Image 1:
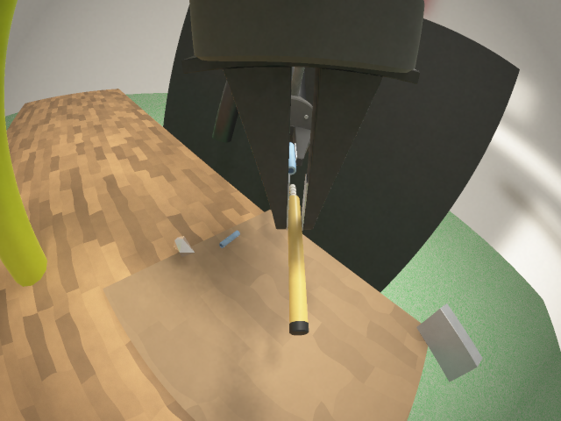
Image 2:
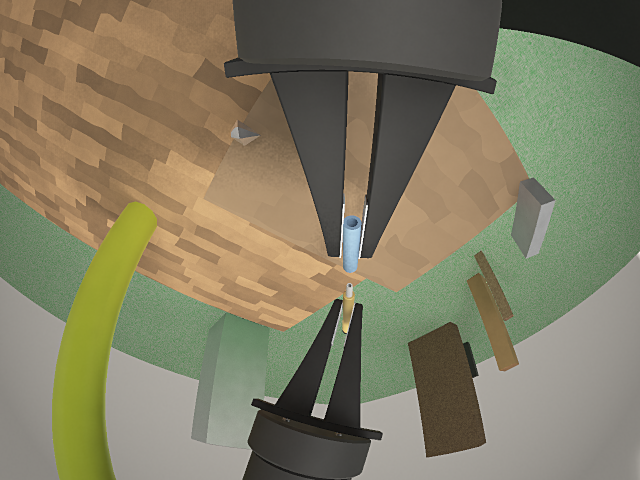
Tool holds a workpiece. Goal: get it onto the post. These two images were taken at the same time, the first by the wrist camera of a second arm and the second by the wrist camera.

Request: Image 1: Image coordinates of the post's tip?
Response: [292, 186]
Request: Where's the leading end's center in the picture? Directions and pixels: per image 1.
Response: [290, 170]
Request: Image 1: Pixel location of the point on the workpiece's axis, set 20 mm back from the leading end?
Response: [290, 158]
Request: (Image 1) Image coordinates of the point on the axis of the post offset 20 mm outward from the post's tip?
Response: [291, 171]
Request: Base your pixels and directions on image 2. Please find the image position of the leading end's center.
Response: [350, 266]
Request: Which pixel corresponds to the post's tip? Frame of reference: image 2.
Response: [349, 285]
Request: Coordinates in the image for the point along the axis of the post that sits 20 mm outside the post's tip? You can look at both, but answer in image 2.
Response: [350, 270]
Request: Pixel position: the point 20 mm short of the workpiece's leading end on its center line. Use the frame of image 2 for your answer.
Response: [350, 248]
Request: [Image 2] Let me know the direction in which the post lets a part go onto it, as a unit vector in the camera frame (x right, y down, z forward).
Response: [0.07, 0.60, 0.80]
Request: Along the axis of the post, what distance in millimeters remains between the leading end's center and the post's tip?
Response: 22.6 mm
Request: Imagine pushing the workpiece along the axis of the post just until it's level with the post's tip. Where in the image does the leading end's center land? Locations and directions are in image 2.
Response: [349, 283]
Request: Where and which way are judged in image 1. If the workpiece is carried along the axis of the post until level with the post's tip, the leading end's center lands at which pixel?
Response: [291, 187]
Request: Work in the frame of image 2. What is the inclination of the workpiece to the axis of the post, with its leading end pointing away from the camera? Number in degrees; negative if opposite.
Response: 1
